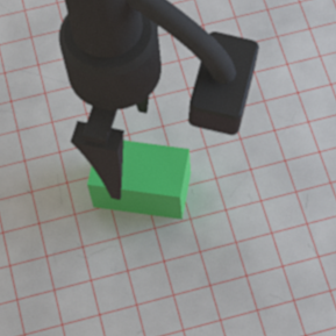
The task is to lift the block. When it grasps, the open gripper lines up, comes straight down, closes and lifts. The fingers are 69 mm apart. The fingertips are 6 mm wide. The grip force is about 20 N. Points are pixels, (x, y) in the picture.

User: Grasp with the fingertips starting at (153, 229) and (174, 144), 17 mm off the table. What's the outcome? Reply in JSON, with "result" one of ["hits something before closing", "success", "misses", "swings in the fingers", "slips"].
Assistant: {"result": "success"}
